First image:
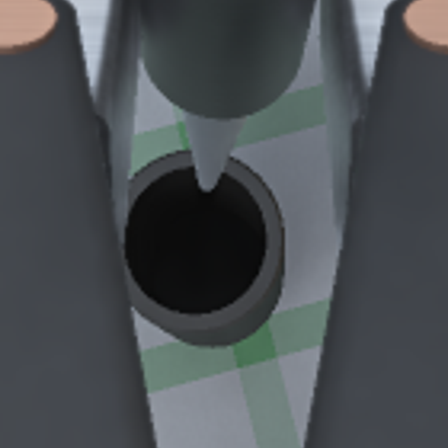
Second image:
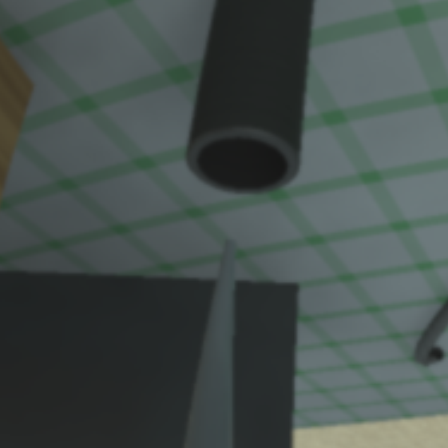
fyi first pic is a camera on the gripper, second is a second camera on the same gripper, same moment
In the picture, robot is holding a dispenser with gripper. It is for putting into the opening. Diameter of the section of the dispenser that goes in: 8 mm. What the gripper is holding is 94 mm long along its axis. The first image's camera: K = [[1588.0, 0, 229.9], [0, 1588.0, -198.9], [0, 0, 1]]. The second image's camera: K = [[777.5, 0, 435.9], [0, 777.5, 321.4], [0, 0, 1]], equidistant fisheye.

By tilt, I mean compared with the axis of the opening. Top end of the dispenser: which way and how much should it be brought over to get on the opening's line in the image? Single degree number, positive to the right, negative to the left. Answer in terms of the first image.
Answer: -4°
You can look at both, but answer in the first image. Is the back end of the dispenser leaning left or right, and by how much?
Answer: Right, 4°
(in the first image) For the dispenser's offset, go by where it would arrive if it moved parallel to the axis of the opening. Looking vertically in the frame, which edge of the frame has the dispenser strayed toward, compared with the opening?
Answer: The top edge
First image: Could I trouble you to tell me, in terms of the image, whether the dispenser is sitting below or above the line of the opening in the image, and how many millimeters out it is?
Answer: Above, 4.1 mm
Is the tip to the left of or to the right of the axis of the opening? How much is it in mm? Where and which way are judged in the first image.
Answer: right, 1.7 mm
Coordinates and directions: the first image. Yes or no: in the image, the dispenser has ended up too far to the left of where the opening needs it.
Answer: No
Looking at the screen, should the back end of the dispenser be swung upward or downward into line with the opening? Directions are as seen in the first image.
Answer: downward
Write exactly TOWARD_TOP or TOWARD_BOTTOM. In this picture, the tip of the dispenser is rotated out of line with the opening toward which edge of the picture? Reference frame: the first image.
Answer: TOWARD_BOTTOM
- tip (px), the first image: [207, 182]
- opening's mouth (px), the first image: [195, 239]
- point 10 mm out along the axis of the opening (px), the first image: [189, 229]
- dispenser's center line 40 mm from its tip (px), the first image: [222, 33]
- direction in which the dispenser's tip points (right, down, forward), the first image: [-0.04, 0.48, 0.88]
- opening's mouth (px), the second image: [242, 164]
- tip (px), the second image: [230, 241]
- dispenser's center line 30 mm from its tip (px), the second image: [209, 438]
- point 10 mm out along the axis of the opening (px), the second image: [236, 220]
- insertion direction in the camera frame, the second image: [-0.03, -0.92, 0.39]
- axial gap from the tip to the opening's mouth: 11.1 mm
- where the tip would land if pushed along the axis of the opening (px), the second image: [237, 180]
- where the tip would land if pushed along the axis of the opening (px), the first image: [212, 196]
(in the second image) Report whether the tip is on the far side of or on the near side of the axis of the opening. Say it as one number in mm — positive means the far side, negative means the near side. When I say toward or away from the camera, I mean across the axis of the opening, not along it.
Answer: 4.5
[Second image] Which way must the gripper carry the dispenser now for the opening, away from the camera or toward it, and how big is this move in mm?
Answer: Toward the camera, 4.5 mm.
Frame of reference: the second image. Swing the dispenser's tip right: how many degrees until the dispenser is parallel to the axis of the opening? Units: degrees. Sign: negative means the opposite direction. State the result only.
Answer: -2
